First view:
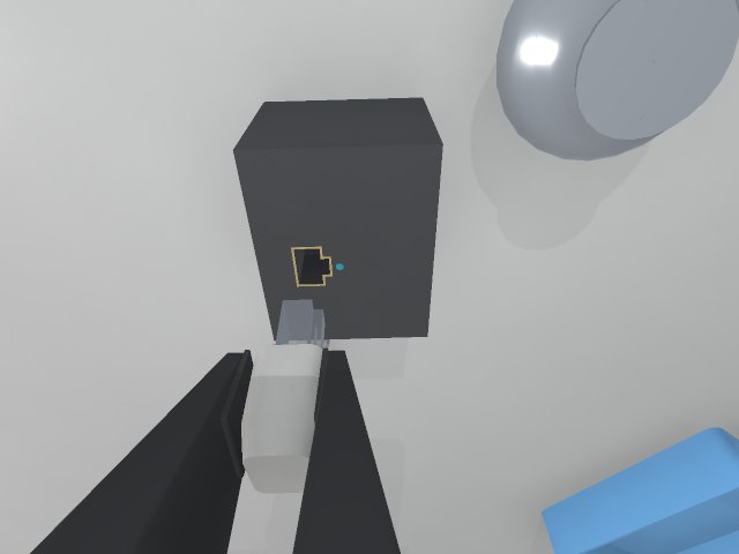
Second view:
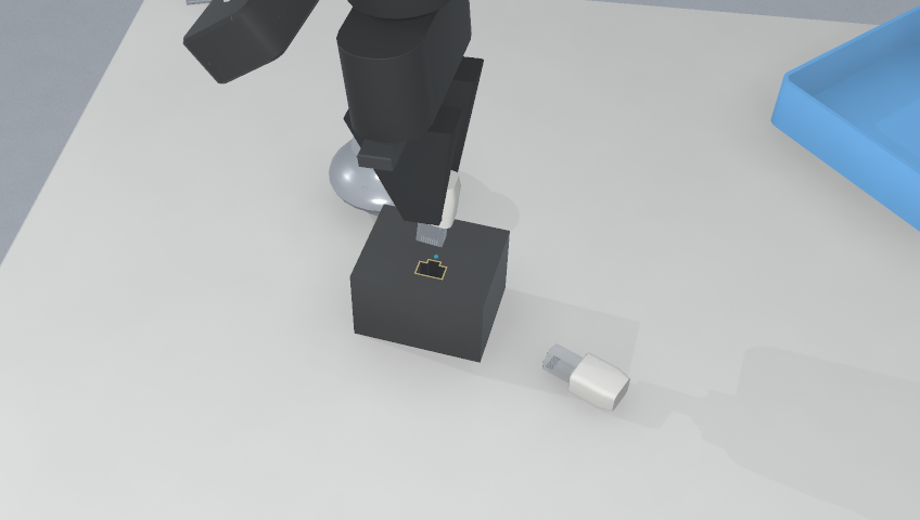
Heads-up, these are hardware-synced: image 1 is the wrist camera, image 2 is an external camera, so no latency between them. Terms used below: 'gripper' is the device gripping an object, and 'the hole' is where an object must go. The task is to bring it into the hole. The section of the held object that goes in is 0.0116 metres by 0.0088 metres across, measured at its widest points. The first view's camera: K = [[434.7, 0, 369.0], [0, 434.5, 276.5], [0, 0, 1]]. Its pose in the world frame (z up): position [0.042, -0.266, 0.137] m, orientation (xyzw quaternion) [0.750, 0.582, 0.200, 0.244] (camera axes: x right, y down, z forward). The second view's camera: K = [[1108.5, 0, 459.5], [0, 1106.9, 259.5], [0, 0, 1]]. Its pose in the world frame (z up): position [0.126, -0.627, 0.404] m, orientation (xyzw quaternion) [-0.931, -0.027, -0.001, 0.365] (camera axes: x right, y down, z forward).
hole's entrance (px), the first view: [308, 267]
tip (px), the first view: [300, 316]
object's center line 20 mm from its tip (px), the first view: [291, 389]
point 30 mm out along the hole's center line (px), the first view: [295, 347]
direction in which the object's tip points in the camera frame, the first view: [-0.03, -0.67, 0.74]
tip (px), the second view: [430, 239]
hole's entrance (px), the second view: [430, 270]
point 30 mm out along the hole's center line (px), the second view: [431, 222]
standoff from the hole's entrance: 20.1 mm
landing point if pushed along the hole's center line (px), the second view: [430, 270]
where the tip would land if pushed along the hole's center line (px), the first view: [308, 267]
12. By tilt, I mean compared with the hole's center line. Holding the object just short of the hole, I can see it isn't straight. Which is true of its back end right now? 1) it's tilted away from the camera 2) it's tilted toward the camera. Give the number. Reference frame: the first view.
1
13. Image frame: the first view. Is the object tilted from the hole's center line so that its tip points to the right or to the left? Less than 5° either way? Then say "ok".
ok
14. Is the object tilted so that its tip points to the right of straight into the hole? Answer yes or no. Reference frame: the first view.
no
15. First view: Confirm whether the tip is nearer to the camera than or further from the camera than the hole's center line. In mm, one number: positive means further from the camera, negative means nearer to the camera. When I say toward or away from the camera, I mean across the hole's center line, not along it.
0.0
